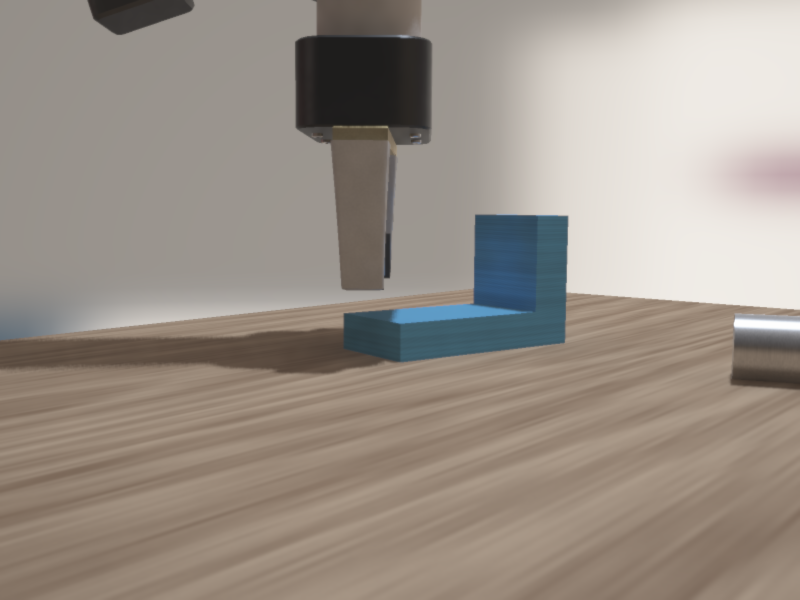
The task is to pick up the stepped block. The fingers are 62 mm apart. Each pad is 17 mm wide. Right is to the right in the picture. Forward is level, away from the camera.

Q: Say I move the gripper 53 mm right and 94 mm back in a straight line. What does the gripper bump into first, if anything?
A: Nothing
